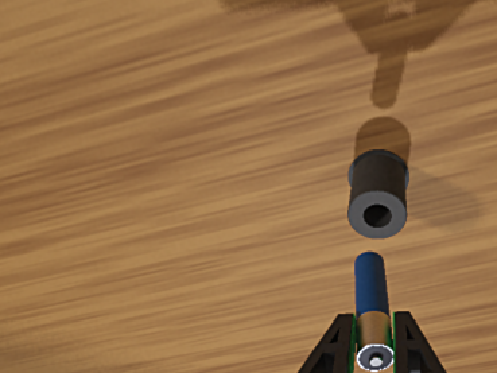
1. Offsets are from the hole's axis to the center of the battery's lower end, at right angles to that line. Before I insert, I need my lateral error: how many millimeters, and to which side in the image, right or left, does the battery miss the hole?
2.3 mm, left

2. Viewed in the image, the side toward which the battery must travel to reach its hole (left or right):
Right

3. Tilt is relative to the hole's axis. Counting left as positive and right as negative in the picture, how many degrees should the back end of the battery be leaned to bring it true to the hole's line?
4°

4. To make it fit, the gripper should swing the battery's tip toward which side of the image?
Right

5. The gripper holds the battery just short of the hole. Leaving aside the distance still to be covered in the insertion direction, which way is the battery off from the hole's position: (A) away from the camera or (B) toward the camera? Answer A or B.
B

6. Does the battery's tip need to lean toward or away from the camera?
It needs to lean toward the camera.

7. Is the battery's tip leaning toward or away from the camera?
It's leaning away from the camera.

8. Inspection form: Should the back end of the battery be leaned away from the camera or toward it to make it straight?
The back end should be leaned 4° away from the camera.
